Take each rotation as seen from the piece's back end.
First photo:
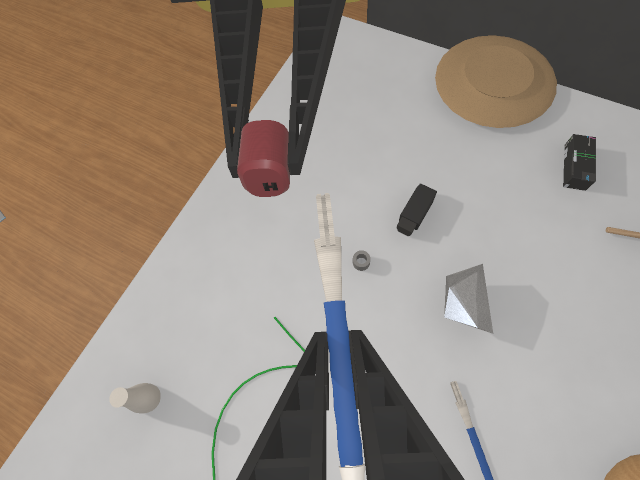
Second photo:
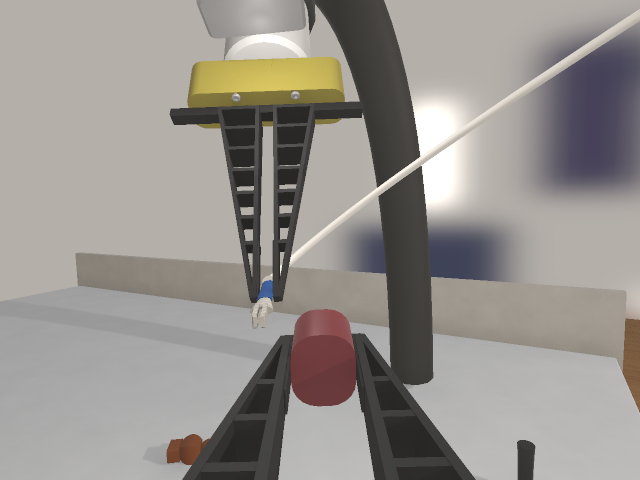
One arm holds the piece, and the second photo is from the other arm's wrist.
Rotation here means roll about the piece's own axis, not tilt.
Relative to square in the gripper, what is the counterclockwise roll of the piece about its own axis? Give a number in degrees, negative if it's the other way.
0
